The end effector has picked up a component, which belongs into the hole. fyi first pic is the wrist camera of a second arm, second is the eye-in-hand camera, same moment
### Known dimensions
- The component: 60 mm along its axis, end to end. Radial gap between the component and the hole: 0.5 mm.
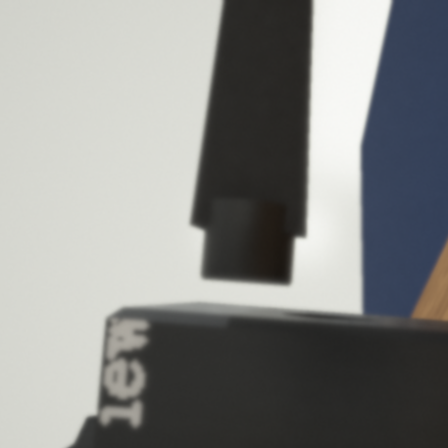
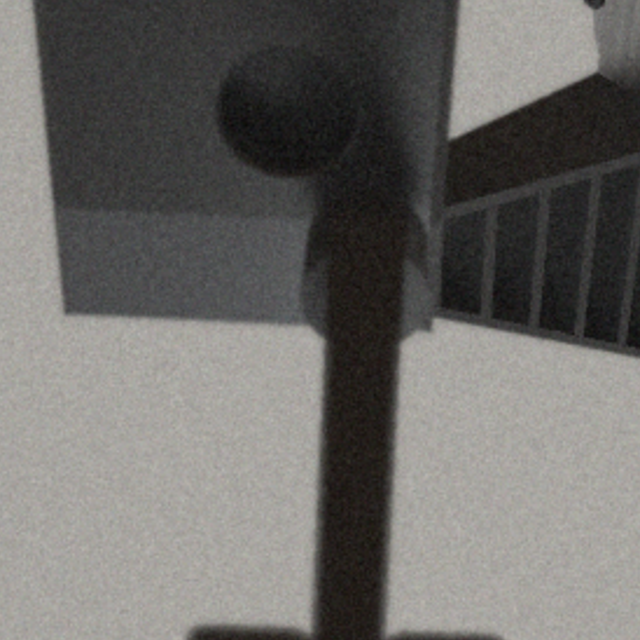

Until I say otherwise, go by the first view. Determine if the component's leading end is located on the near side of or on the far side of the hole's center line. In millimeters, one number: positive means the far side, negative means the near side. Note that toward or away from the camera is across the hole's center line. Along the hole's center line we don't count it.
-6.2
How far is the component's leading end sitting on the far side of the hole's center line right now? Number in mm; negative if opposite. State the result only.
-6.2
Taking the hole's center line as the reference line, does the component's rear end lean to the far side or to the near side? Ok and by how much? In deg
0°
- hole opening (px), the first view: (330, 317)
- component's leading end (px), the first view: (246, 282)
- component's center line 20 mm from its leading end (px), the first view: (261, 111)
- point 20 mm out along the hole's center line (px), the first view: (342, 161)
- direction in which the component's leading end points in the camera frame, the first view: [-0.08, 1.00, -0.05]
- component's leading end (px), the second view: (367, 240)
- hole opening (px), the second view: (288, 114)
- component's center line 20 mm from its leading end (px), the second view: (360, 387)
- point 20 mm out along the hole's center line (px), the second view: (268, 245)
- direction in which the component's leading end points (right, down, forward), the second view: [-0.02, -0.56, 0.83]
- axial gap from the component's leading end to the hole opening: 3.5 mm
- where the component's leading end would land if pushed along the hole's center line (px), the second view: (368, 218)
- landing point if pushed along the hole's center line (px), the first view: (243, 313)
